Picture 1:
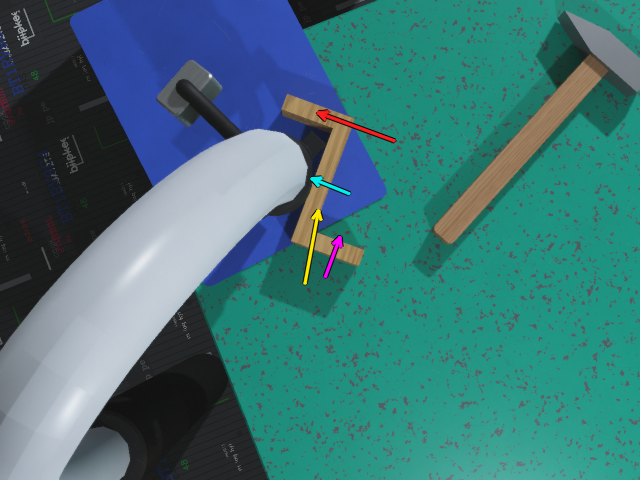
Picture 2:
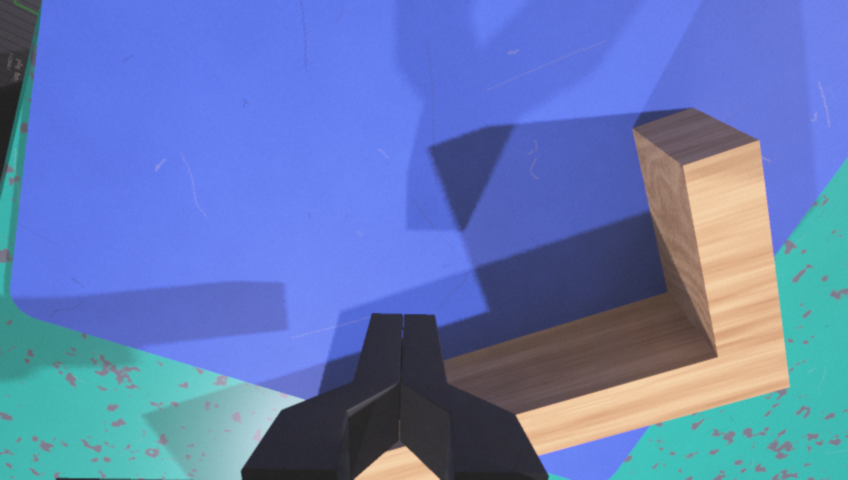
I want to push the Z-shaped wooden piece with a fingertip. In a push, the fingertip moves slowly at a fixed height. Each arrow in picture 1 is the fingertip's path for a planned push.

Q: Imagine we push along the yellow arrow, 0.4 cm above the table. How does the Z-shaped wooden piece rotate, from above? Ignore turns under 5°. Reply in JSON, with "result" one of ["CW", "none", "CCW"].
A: {"result": "none"}
